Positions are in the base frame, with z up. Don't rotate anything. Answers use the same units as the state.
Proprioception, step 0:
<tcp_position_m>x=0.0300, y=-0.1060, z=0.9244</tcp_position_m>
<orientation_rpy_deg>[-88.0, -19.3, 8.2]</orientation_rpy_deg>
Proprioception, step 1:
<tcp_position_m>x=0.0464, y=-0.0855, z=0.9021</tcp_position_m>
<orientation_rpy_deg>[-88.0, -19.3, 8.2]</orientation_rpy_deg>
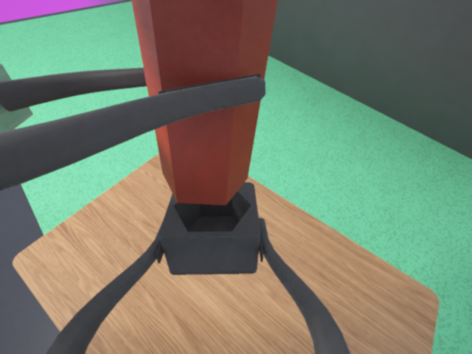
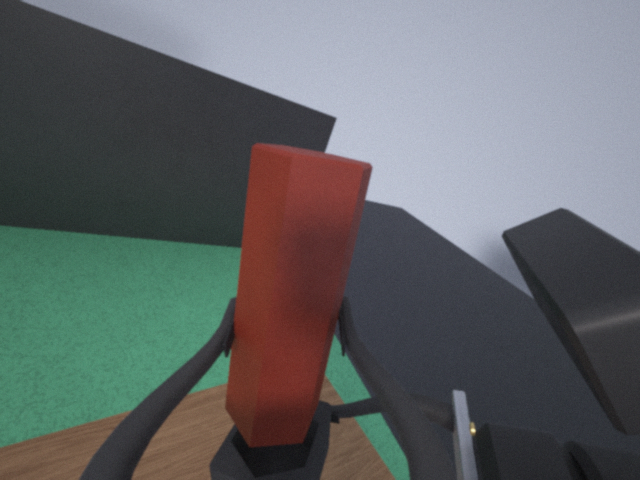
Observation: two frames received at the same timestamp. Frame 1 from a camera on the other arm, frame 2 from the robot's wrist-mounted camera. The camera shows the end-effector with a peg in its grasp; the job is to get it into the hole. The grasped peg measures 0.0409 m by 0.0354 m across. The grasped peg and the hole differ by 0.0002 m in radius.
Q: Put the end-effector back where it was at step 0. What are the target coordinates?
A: x=0.0300, y=-0.1060, z=0.9244
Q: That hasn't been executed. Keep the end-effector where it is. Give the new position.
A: x=0.0464, y=-0.0855, z=0.9021
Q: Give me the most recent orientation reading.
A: [-88.0, -19.3, 8.2]
